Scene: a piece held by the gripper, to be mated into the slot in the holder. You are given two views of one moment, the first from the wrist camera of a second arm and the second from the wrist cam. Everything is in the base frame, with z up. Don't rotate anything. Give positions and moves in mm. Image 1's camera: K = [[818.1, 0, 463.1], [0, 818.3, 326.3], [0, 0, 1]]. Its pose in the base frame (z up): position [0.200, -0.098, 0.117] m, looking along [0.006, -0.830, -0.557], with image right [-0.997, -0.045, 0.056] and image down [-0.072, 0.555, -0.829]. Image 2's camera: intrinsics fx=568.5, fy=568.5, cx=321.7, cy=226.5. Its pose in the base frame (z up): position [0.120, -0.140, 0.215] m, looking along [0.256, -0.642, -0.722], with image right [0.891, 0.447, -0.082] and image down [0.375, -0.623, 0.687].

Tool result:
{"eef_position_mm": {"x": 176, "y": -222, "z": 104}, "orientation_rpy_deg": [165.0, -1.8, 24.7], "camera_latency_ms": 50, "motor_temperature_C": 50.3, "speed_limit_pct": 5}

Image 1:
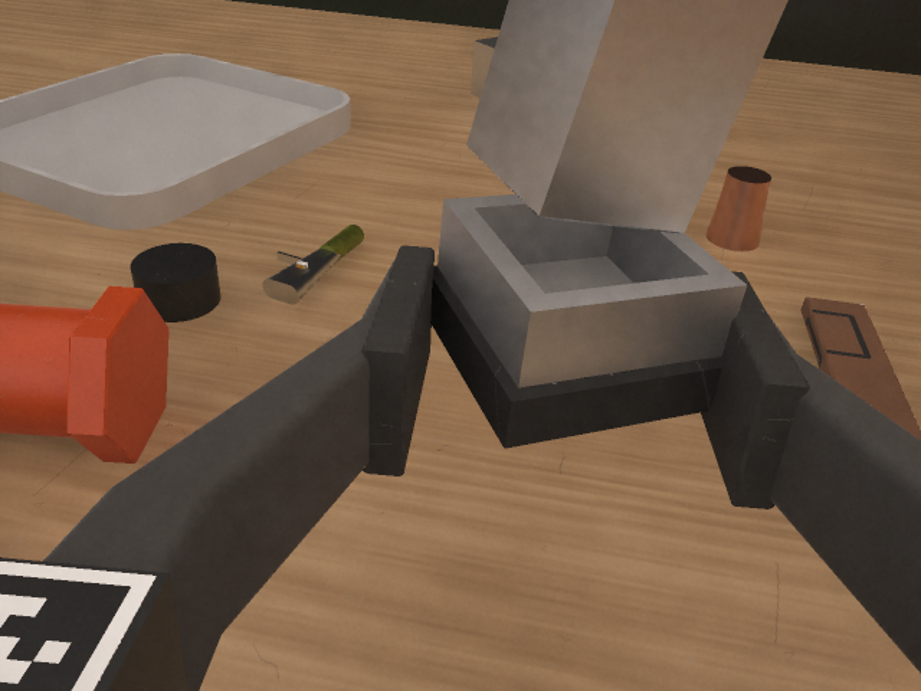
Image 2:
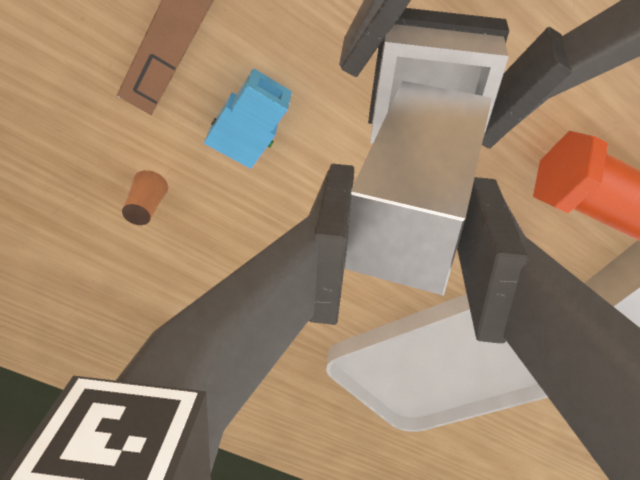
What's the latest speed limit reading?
5%
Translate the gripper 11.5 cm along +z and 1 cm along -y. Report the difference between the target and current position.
{"x": 0, "y": -10, "z": 115}
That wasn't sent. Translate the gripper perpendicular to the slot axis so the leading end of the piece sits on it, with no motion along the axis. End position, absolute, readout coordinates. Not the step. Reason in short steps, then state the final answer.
Now at {"x": 176, "y": -222, "z": 104}
Move by {"x": -3, "y": 3, "z": 0}
x: 176 - 3 = 173
y: -222 + 3 = -219
z: 104 + 0 = 104
Final answer: {"x": 173, "y": -219, "z": 104}
